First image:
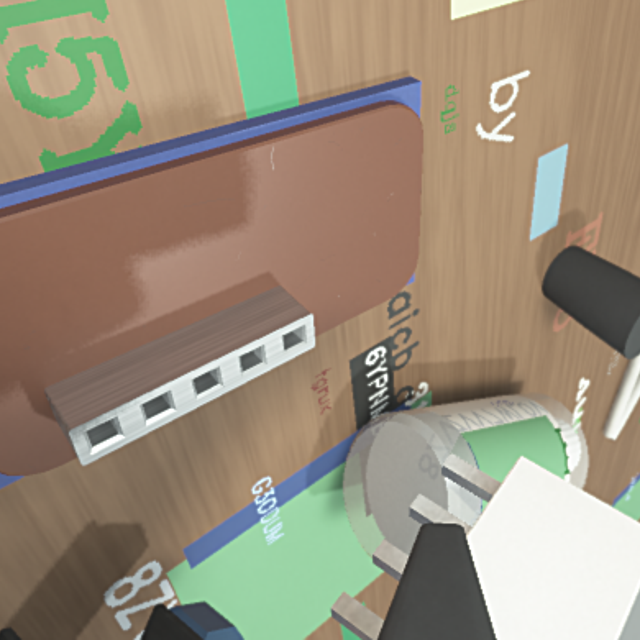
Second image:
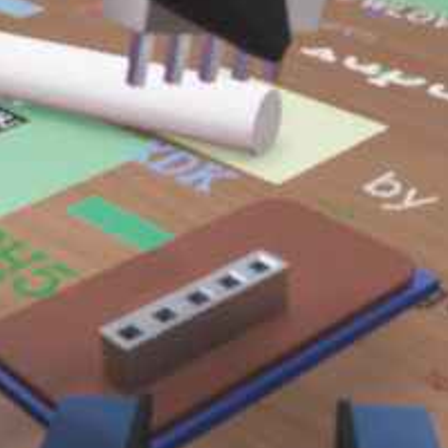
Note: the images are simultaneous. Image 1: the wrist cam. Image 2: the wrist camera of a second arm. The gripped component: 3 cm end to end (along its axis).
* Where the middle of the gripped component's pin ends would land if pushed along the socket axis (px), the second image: (209, 289)
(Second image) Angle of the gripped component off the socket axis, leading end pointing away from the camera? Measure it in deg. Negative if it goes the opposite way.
-8
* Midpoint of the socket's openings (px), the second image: (198, 296)
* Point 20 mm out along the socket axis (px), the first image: (273, 462)
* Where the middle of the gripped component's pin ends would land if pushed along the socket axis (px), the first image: (225, 373)
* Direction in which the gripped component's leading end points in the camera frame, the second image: [-0.21, 0.90, 0.38]
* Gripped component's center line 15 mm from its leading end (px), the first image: (475, 618)
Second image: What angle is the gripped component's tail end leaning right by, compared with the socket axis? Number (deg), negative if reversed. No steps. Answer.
12
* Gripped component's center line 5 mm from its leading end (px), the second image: (212, 52)
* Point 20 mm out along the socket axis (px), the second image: (196, 200)
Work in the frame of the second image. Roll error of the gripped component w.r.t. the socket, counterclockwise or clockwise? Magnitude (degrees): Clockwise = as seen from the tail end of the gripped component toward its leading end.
Counterclockwise, 2°
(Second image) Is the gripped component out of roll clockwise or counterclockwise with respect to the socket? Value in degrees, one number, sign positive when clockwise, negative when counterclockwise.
-2
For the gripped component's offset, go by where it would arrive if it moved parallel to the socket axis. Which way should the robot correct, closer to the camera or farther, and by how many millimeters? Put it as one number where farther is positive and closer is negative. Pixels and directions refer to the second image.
-2 mm
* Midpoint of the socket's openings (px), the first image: (207, 383)
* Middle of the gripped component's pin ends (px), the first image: (378, 551)
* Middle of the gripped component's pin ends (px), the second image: (206, 82)
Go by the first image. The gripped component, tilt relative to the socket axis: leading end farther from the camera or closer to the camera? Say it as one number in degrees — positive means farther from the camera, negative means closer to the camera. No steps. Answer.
-6
